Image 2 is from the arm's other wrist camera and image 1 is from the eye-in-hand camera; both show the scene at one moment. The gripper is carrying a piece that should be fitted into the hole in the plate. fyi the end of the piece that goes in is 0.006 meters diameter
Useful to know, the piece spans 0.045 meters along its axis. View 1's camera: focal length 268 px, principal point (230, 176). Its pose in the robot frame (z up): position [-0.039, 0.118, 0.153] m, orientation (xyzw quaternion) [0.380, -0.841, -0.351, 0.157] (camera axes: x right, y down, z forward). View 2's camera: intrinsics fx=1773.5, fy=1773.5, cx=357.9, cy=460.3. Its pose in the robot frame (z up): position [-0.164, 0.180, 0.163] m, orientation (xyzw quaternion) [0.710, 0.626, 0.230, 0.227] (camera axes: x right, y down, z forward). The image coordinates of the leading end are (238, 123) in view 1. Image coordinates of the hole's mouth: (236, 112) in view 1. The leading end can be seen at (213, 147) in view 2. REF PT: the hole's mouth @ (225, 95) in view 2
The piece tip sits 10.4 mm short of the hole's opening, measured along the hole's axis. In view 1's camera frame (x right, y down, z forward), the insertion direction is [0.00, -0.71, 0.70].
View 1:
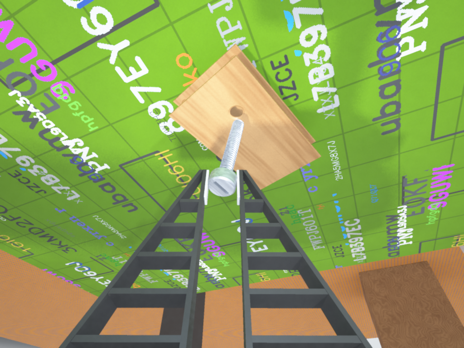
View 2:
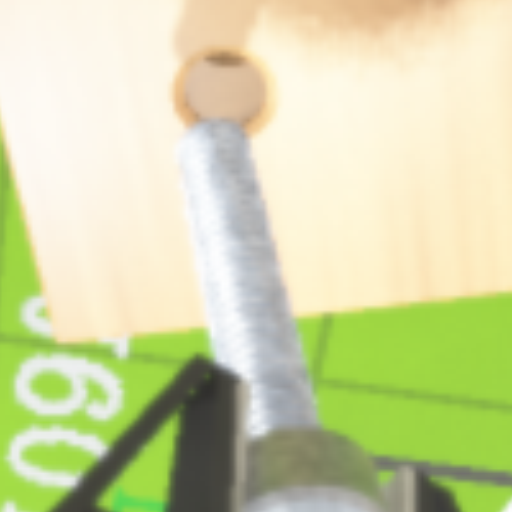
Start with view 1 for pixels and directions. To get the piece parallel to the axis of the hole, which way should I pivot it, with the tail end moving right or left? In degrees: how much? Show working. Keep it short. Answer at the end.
Leading end at (238, 123)
30 mm back along its center line: (227, 162)
If it were straight, that would be at (239, 163)
The difference has a component of 11.9 px left
At about 2.32 px/mm, that's 11.9 / 2.32 = 5.1 mm
Its tail end leans asin(5.1 / 30) = 10° that way, so its leading end points right
Answer: 10° right
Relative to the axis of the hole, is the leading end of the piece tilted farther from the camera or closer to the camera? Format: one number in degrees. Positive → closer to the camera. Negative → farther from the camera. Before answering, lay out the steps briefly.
Leading end at (238, 123)
30 mm back along its center line: (227, 162)
If it were straight, that would be at (239, 163)
The difference has a component of 0.7 px closer to the camera
At about 1.71 px/mm, that's 0.7 / 1.71 = 0.4 mm
Its tail end leans asin(0.4 / 30) = 1° that way, so its leading end points farther from the camera
Answer: -1
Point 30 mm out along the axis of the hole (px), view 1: (237, 148)
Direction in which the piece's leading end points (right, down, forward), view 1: [0.17, -0.70, 0.70]
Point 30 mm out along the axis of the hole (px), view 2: (218, 288)
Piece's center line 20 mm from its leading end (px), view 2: (247, 305)
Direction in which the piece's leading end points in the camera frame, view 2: [-0.18, -0.68, 0.71]
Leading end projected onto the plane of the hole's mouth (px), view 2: (216, 88)
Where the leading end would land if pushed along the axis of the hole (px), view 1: (238, 112)
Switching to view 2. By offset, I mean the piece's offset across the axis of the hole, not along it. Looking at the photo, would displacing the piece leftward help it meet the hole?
No
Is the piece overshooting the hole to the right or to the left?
left
